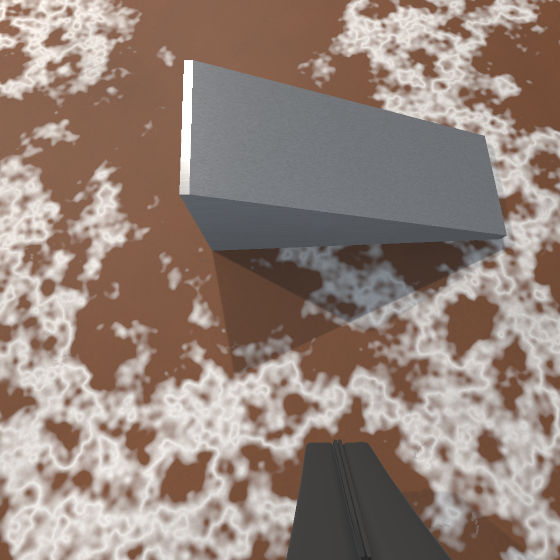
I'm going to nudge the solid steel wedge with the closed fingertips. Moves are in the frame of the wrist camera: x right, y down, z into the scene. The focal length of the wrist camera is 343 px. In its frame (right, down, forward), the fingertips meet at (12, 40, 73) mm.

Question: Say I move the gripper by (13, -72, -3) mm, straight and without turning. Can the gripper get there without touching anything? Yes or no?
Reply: Yes
